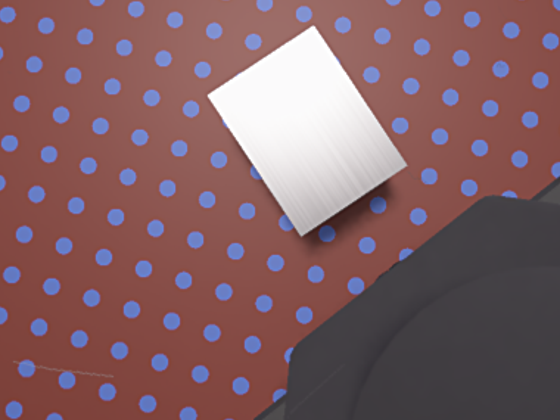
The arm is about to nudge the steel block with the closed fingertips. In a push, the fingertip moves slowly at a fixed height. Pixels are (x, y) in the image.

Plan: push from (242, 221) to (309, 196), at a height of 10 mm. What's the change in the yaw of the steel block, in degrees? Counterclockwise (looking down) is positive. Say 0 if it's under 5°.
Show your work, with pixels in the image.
In the image, it goes mostly right.
The center of mass is at (307, 135).
The push's line passes below the center of mass.
Pushing right, below the center of mass, turns it counterclockwise.
Answer: 28
